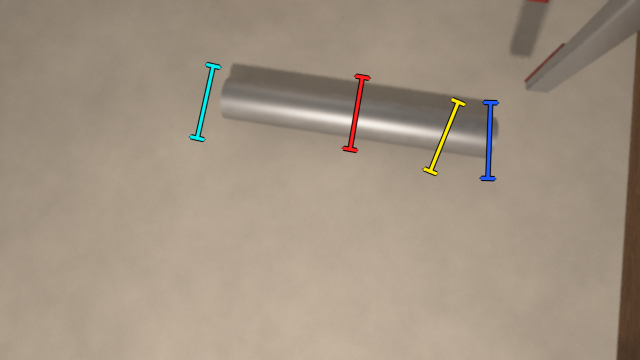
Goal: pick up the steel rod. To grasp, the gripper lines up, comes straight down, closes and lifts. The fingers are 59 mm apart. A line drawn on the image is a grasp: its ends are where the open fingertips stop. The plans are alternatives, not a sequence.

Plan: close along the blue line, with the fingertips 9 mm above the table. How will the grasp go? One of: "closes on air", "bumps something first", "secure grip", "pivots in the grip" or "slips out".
pivots in the grip

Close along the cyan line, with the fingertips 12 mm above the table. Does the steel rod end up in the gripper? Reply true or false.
false

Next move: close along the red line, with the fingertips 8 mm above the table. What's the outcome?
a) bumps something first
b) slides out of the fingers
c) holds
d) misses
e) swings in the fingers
c
